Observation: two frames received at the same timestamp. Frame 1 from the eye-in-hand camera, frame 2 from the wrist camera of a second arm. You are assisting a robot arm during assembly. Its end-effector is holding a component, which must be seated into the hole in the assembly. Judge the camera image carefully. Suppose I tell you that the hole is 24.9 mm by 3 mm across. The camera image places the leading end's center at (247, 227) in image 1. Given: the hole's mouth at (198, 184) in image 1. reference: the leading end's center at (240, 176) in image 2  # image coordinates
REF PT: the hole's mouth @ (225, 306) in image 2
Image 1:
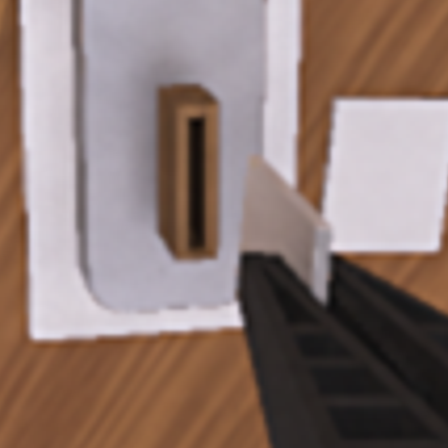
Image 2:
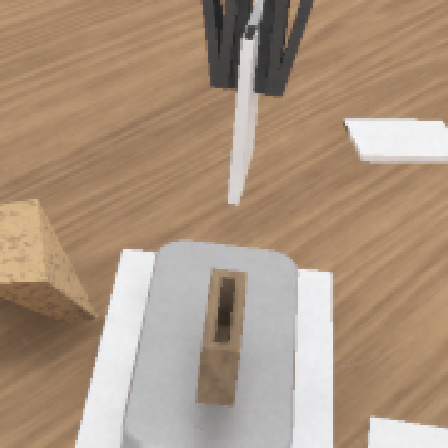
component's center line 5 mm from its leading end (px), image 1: (256, 239)
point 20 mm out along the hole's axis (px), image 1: (231, 225)
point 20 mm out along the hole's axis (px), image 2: (235, 220)
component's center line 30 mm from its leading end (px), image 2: (254, 26)
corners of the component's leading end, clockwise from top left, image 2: (243, 149), (253, 150), (238, 205), (227, 204)
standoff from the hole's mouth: 28 mm
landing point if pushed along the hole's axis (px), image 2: (227, 299)
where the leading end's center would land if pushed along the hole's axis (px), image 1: (198, 169)

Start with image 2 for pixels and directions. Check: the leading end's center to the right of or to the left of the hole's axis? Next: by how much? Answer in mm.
0 mm

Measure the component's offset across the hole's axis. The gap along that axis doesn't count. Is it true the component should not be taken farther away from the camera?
Yes

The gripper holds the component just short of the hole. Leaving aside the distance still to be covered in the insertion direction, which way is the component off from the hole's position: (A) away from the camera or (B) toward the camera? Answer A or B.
A

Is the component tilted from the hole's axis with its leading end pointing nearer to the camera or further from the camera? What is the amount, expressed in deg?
nearer, 1 degree

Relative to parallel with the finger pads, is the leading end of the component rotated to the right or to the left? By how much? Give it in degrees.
right, 1 degree
